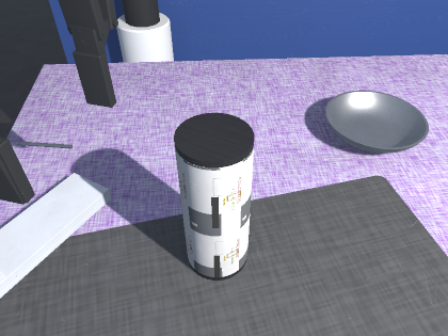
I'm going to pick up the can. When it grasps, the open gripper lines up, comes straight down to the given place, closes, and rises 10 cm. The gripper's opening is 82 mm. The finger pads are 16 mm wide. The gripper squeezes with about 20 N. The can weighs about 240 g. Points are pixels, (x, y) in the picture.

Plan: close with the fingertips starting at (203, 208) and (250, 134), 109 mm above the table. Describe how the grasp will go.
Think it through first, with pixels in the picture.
Way in: clear.
The fingers overlap it by 25 mm from their tips.
Width at the pads: 52 mm
Once gripped, the pads press on it about 5° from head-on.
Weight: about 240 g
Center of mass: (216, 203), 11 mm horizontally from the middle of where it's gripped
The pads can hold that.
Answer: It's held firmly, and lifts cleanly.
